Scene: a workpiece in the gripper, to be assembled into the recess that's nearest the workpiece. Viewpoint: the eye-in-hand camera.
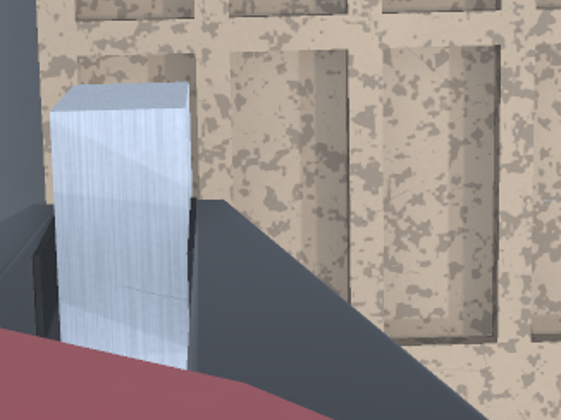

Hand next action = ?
It's lined up and straight, so push it straight in.
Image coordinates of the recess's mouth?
x=141, y=207
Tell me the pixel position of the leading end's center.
x=137, y=244
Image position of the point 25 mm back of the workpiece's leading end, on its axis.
x=126, y=294
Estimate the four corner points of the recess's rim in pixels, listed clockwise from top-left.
x=76, y=56, x=195, y=53, x=204, y=351, x=90, y=355
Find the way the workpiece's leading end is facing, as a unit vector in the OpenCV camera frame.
[-0.01, -0.17, 0.99]
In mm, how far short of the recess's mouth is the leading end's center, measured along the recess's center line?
Can't tell exactly when looking along the axis: about 8 to 28 mm. A look from the side would settle it.
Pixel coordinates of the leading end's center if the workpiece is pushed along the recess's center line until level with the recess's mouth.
x=145, y=211
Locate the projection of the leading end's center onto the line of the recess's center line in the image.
x=133, y=239
